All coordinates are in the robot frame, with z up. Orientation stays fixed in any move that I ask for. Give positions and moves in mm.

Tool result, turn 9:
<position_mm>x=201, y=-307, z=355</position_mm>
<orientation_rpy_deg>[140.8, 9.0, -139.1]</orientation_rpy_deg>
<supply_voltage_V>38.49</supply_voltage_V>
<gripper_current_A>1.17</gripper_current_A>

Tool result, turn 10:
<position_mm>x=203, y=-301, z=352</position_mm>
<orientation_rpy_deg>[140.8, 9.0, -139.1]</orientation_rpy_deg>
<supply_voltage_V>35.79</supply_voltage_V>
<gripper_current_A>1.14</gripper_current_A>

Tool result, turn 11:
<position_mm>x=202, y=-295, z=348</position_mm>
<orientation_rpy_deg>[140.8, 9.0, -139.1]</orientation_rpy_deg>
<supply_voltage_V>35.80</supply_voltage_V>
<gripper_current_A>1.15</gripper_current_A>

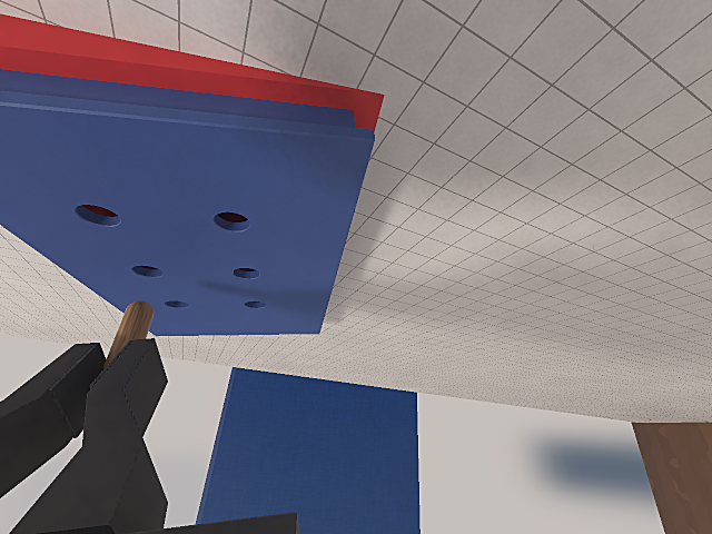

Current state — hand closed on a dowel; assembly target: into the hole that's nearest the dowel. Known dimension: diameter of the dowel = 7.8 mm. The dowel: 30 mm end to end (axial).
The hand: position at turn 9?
x=201, y=-307, z=355
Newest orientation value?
[140.8, 9.0, -139.1]
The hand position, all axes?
x=202, y=-295, z=348
